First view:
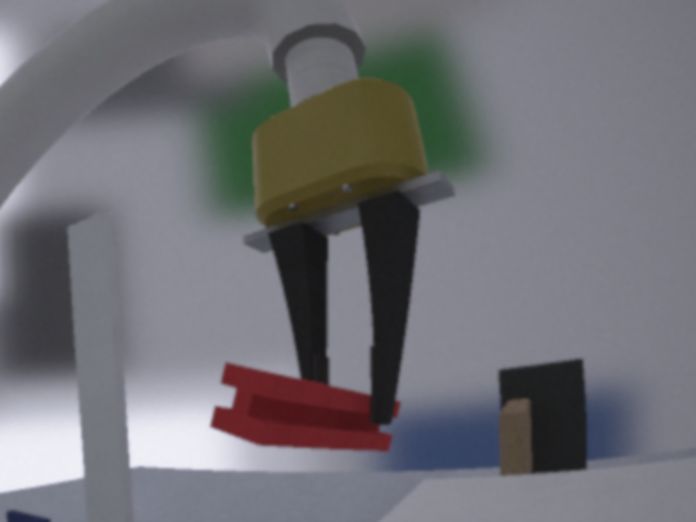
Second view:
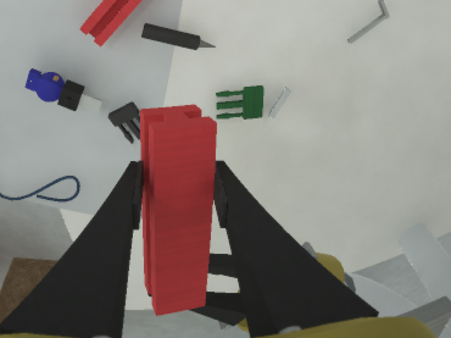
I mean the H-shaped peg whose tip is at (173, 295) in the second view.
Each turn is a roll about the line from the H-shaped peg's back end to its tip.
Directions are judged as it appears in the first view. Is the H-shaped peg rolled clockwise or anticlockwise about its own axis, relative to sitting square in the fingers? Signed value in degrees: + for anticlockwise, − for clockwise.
-15.2
